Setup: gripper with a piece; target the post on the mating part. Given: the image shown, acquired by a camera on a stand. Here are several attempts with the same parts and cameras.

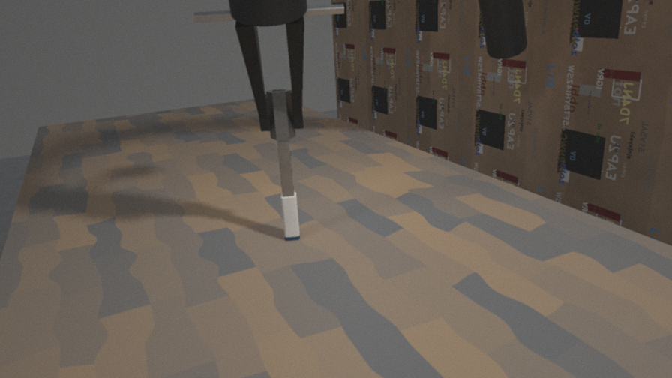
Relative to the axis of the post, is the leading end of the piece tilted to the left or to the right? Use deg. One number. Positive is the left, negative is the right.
0.0
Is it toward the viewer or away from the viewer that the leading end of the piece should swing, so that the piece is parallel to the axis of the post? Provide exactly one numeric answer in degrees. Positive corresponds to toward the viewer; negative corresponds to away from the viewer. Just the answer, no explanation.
0.0
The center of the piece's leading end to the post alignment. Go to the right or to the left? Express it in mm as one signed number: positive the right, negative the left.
0

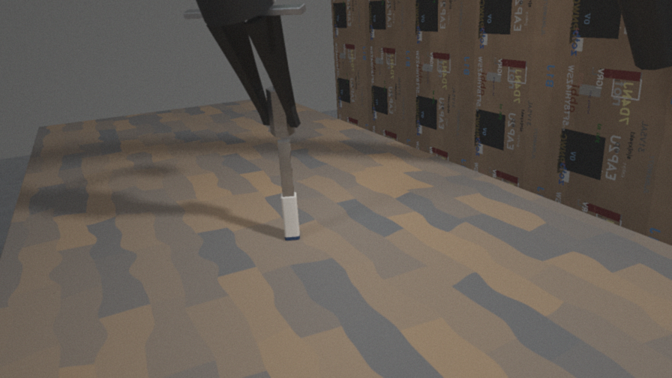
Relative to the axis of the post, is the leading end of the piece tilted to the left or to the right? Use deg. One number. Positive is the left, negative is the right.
-0.6
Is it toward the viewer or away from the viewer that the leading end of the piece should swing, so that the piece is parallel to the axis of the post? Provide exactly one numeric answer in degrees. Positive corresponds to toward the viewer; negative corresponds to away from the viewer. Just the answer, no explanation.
8.4
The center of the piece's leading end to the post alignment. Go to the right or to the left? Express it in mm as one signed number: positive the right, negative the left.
0
